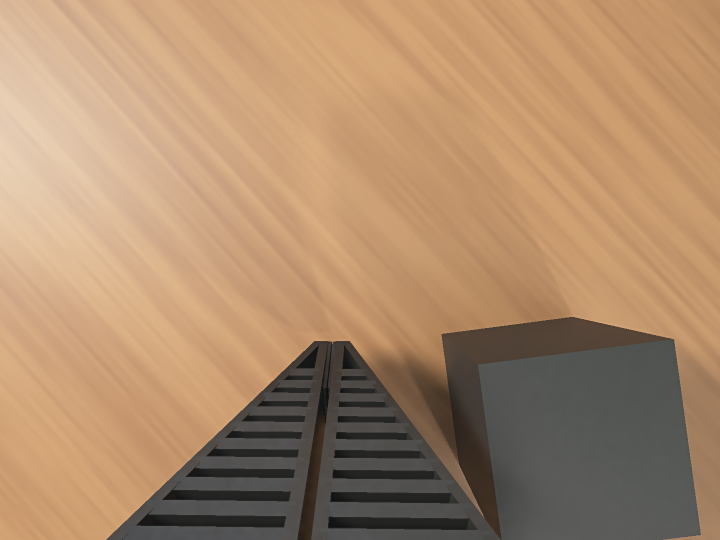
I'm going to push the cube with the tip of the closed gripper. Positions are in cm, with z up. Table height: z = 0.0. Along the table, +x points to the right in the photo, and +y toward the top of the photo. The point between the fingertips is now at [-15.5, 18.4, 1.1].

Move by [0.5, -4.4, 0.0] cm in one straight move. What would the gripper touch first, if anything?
Nothing
